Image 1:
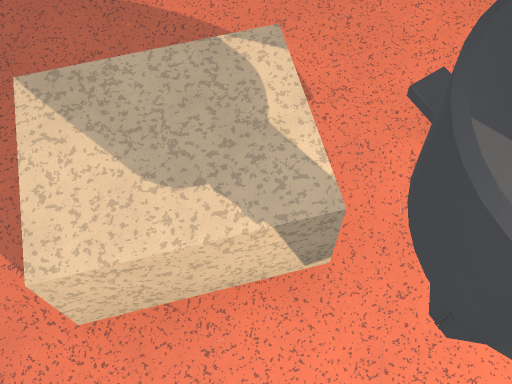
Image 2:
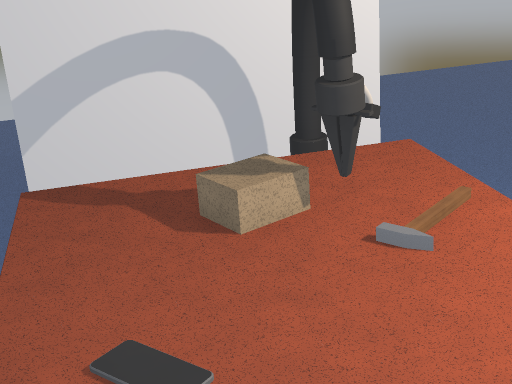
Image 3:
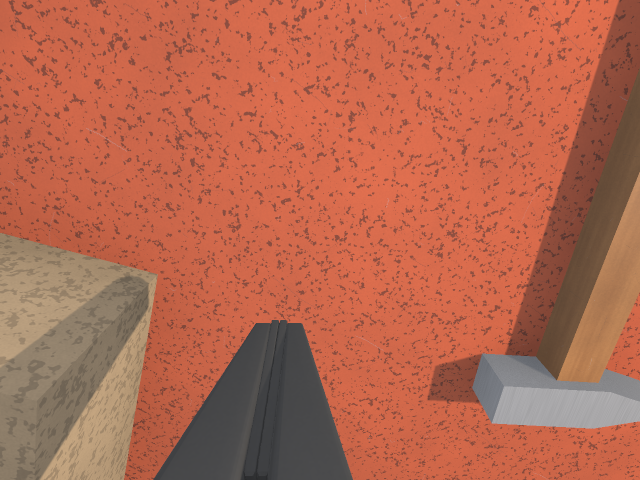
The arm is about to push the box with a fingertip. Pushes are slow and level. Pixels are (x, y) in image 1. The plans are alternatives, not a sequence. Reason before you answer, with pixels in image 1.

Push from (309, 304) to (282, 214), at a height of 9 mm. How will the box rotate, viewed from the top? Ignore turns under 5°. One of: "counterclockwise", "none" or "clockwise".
Center of mass: (178, 174)
Looking along the push, its line passes 58 mm right of the center of mass.
Pushing on the right turns it counterclockwise.
Answer: counterclockwise

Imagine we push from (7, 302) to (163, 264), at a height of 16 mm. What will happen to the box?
Center of mass: (178, 174)
Looking along the push, its line passes 45 mm right of the center of mass.
Pushing on the right turns it counterclockwise.
Answer: It slides, and turns counterclockwise by about 25° (seen from above).

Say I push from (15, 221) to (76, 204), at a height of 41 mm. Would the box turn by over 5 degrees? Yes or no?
Center of mass: (178, 174)
Looking along the push, its line passes 1 mm right of the center of mass.
That leaves almost no lever to turn it.
Answer: No

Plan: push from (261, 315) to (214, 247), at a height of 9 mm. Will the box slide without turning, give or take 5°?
Center of mass: (178, 174)
Looking along the push, its line passes 4 mm left of the center of mass.
That leaves almost no lever to turn it.
Answer: Yes.

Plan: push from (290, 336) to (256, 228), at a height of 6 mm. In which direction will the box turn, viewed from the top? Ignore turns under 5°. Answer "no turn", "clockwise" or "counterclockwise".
Center of mass: (178, 174)
Looking along the push, its line passes 38 mm right of the center of mass.
Pushing on the right turns it counterclockwise.
Answer: counterclockwise

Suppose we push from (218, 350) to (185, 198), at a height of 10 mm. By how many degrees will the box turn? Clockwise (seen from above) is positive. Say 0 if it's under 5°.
Center of mass: (178, 174)
The line of the push goes through the center of mass.
That leaves almost no lever to turn it.
Answer: 0
